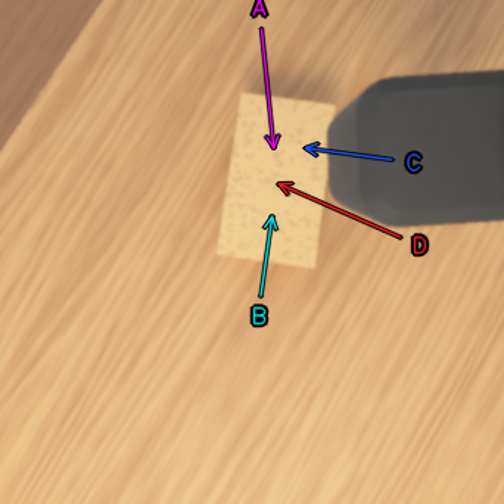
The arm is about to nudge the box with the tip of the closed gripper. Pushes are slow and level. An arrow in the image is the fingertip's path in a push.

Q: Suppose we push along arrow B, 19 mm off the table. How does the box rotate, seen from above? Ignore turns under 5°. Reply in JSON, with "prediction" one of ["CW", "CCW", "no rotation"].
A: {"prediction": "no rotation"}
